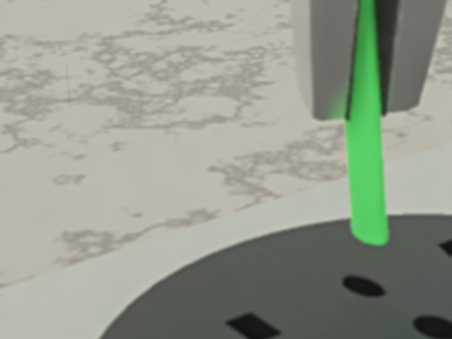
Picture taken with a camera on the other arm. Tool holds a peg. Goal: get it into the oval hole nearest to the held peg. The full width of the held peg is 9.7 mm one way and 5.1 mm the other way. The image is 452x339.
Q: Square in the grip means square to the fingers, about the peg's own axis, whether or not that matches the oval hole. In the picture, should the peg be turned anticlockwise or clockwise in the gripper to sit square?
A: clockwise

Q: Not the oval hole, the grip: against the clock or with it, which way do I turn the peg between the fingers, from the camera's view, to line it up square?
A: with

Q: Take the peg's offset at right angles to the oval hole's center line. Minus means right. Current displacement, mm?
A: -1 mm

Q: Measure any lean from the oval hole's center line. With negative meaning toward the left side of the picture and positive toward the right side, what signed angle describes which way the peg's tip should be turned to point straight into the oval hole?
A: -2°

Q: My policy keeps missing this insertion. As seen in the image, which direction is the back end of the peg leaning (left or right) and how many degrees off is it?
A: Left, 2 degrees

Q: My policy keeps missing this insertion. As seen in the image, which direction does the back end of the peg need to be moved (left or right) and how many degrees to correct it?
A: Right, 2 degrees

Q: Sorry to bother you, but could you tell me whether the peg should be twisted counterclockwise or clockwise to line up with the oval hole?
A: Counterclockwise

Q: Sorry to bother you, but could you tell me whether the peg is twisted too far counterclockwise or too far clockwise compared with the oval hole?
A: Clockwise

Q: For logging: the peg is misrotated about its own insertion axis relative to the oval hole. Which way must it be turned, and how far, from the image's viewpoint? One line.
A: counterclockwise 9 degrees
